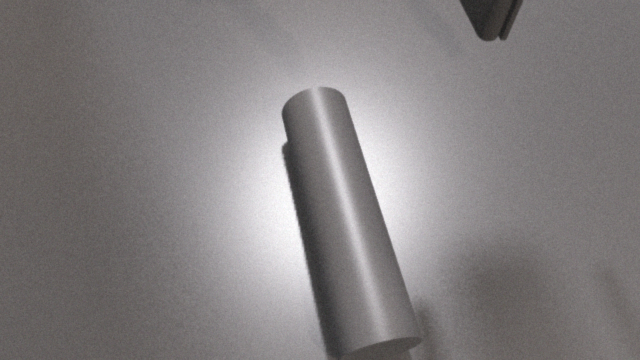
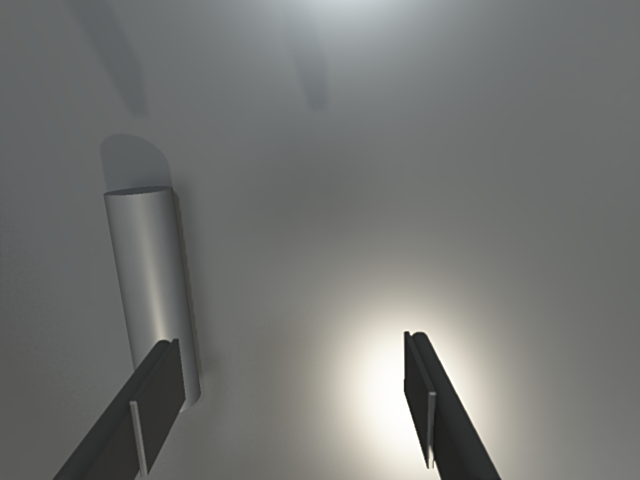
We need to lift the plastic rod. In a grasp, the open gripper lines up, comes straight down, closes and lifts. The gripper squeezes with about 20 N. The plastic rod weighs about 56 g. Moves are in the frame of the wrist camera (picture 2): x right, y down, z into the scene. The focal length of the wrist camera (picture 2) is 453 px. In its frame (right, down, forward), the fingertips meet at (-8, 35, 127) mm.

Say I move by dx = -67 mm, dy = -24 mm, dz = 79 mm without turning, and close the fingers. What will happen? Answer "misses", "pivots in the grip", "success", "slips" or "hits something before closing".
success

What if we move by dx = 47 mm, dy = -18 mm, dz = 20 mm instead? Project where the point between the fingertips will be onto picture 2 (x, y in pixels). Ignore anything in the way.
(441, 291)

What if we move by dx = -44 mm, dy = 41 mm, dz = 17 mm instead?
(158, 478)
